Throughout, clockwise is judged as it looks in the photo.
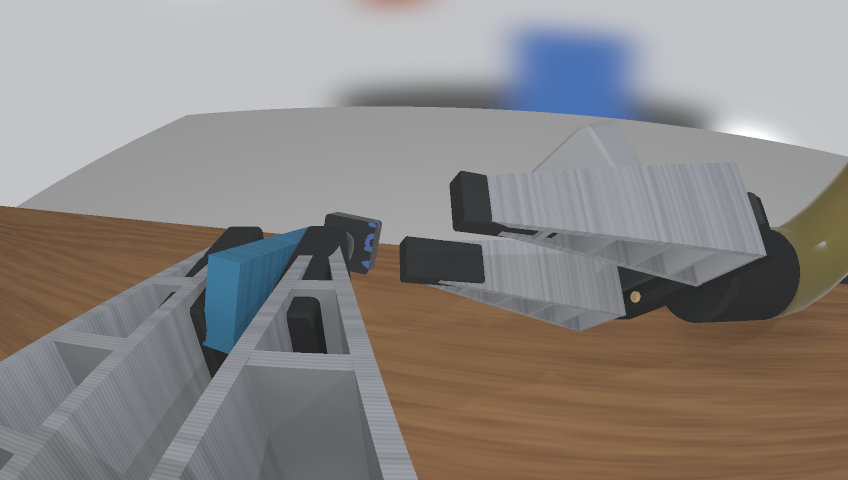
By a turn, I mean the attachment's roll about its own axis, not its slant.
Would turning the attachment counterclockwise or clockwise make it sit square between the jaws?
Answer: Counterclockwise

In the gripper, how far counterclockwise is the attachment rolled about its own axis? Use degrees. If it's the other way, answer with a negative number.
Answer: -11
